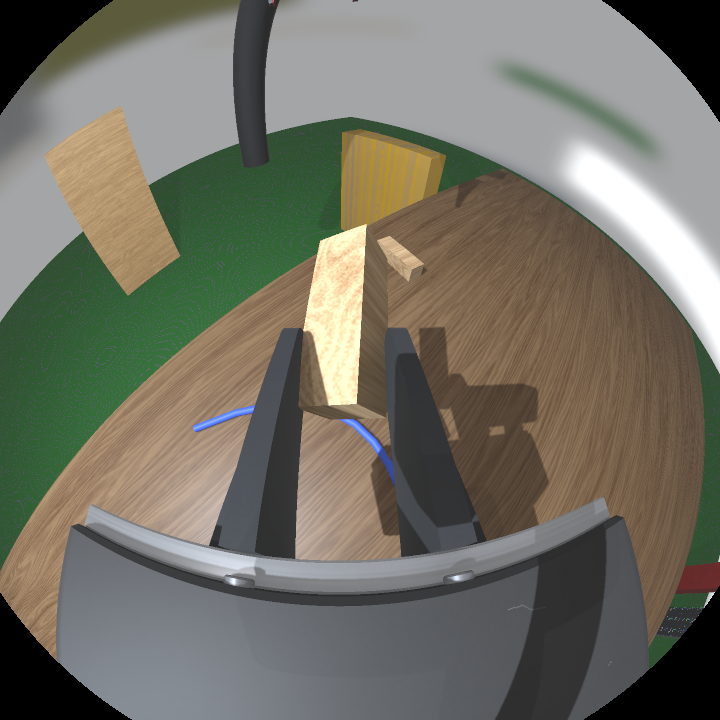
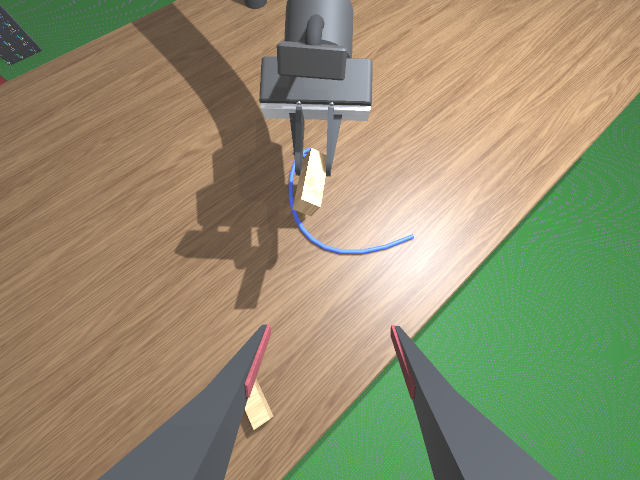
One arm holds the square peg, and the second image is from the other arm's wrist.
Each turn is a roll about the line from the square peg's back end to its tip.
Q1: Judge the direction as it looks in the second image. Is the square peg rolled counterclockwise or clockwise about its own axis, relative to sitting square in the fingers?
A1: Clockwise

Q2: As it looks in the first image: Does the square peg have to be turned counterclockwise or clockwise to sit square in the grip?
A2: Clockwise

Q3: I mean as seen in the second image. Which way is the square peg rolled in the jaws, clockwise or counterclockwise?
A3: Clockwise
